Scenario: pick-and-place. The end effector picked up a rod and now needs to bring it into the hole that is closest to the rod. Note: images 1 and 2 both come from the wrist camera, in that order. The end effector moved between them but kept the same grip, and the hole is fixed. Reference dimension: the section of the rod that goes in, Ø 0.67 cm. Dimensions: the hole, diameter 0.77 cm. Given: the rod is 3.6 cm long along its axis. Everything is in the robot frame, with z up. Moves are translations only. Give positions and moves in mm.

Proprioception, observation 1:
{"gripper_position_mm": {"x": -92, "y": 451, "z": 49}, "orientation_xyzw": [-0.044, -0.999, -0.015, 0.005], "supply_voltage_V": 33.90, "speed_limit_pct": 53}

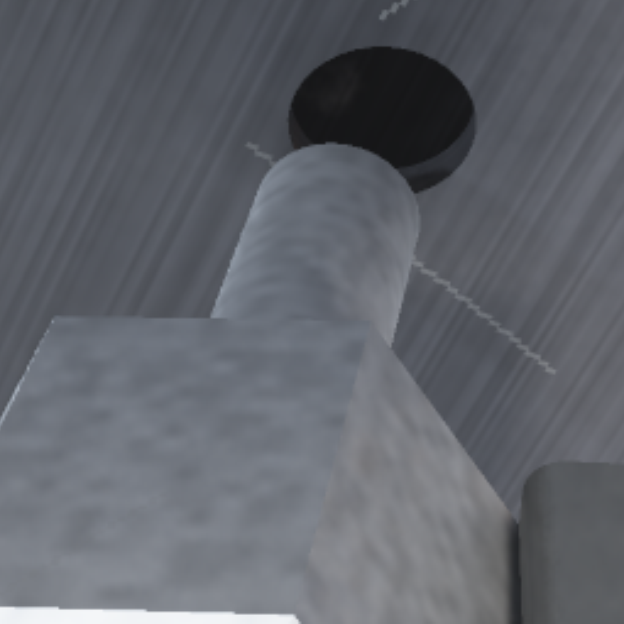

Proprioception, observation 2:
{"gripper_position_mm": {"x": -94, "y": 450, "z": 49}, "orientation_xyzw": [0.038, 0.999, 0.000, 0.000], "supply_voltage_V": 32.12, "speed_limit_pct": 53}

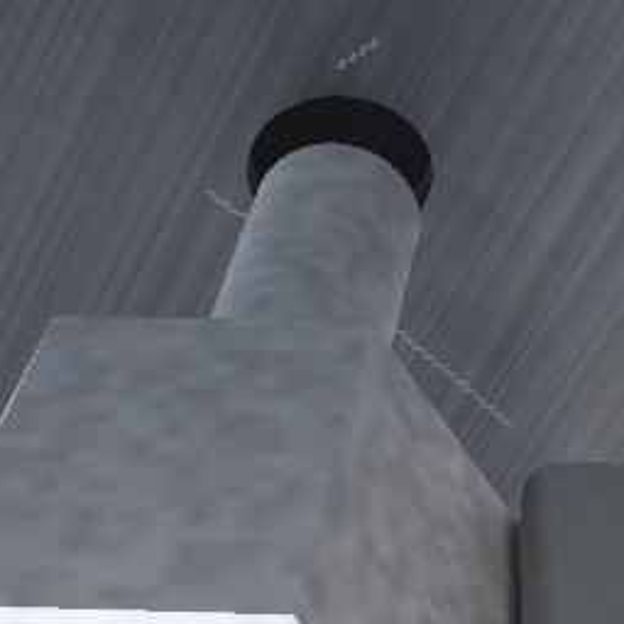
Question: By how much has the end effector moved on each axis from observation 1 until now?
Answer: {"x": -2, "y": -1, "z": 0}
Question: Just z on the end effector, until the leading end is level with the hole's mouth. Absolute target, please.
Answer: {"x": -94, "y": 450, "z": 46}
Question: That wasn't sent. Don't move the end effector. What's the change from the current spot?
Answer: {"x": 0, "y": 0, "z": 0}
